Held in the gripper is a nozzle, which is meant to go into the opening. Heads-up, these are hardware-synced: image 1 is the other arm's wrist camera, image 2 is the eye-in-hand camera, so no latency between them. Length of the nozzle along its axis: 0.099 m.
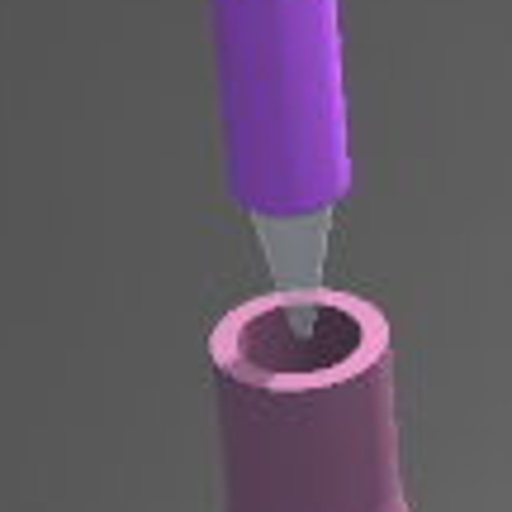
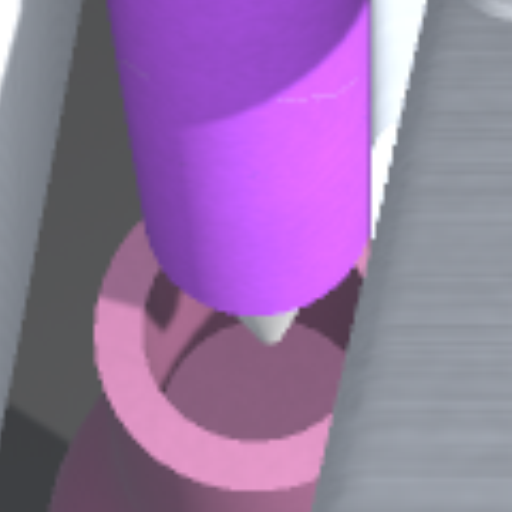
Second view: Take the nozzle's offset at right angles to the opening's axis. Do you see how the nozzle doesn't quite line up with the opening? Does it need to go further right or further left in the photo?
It needs to go further left.

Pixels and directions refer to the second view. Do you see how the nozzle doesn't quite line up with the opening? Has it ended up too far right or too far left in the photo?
It's ended up too far right.
